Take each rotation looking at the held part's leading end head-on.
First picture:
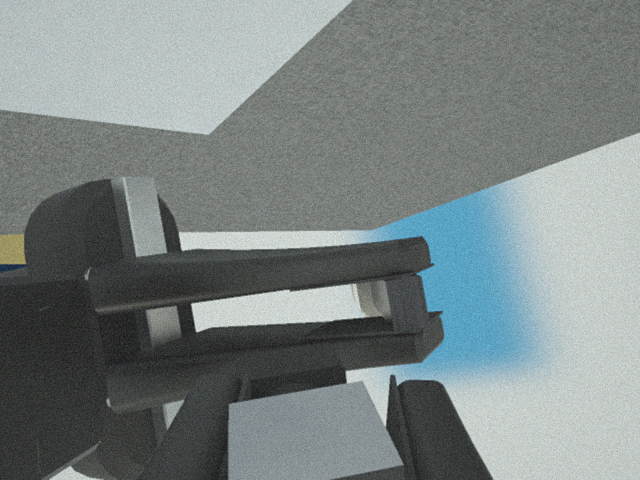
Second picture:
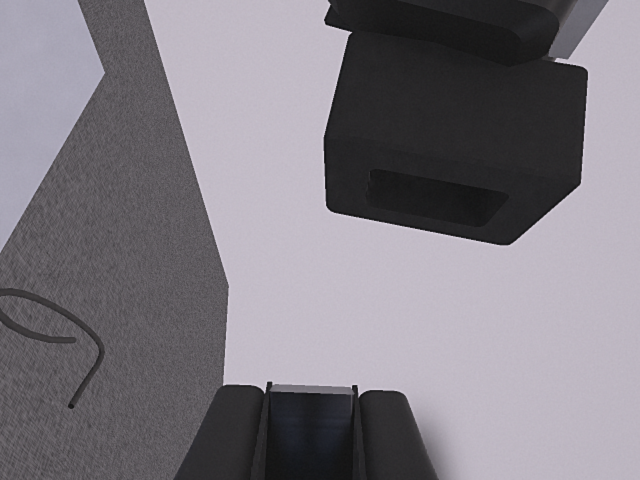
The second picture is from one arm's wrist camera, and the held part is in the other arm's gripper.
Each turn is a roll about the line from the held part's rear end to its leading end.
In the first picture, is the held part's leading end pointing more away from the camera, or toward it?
away
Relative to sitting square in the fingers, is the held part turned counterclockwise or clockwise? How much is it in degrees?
8° clockwise
